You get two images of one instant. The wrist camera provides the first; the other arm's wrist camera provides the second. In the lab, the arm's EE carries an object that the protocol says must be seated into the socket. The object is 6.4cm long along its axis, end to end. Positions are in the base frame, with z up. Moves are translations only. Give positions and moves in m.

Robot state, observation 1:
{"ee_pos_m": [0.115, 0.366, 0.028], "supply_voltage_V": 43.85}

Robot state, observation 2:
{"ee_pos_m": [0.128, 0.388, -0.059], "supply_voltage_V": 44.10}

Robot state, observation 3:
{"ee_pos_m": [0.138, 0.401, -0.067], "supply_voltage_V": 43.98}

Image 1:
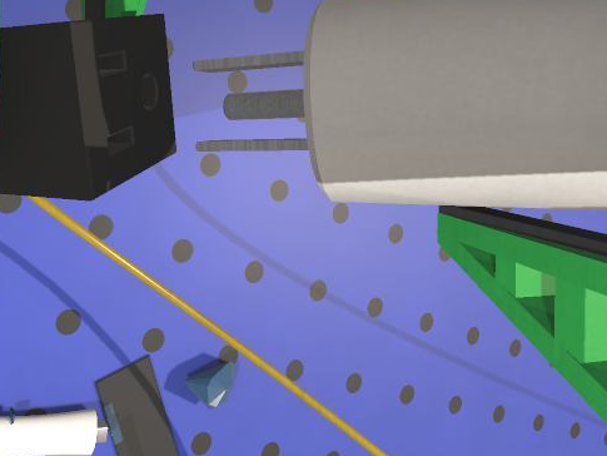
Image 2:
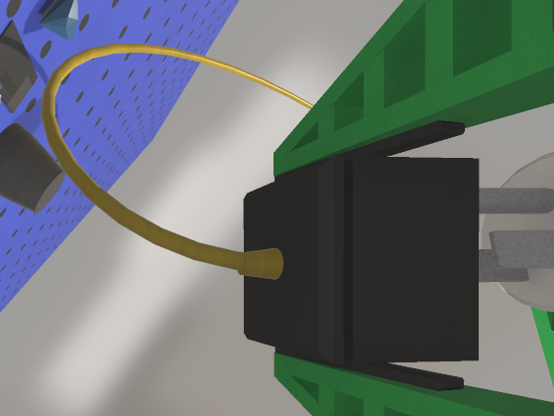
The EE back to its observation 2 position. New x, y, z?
[0.128, 0.388, -0.059]
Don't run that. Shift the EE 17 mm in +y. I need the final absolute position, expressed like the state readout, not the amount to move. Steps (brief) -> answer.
Now at [0.138, 0.401, -0.067]
Move by [0.000, 0.017, 0.000]
x: 0.138 + 0.000 = 0.138
y: 0.401 + 0.017 = 0.418
z: -0.067 + 0.000 = -0.067
Answer: [0.138, 0.418, -0.067]
